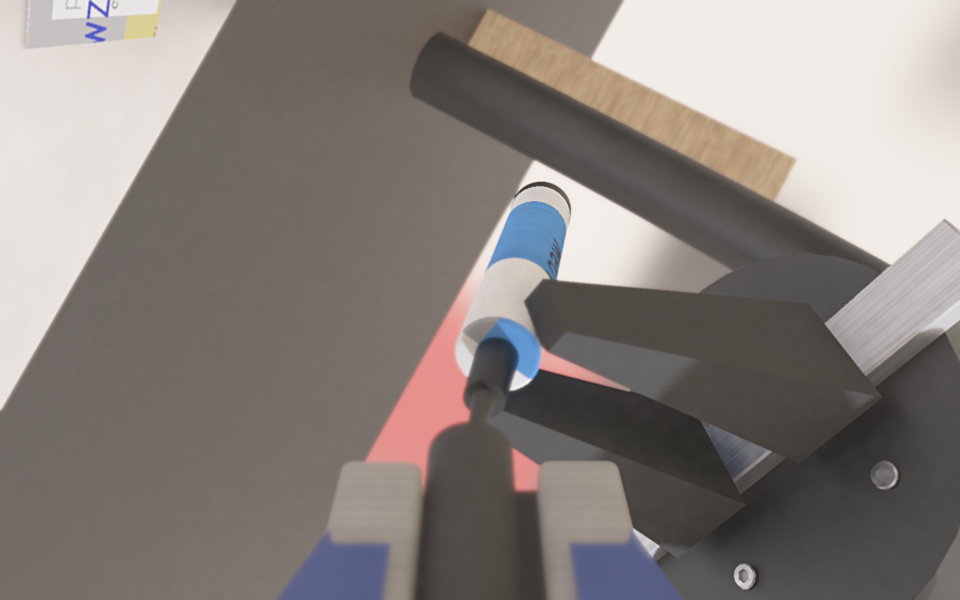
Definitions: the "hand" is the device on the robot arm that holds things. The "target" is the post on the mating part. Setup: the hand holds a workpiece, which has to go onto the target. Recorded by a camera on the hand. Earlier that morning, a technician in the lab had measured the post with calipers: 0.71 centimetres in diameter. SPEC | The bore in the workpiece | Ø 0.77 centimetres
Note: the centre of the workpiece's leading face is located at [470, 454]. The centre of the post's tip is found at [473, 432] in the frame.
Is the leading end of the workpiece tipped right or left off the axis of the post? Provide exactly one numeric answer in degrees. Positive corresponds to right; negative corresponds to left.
-10
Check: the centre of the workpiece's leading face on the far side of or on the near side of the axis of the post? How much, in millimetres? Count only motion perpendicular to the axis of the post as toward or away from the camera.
near side, 4.4 mm
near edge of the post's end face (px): [475, 426]
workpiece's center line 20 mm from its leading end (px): [468, 584]
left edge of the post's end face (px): [466, 430]
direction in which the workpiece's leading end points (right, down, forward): [0.00, -0.46, 0.89]
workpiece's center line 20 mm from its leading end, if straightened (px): [432, 581]
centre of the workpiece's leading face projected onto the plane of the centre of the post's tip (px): [484, 408]
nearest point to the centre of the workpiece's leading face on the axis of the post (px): [459, 480]
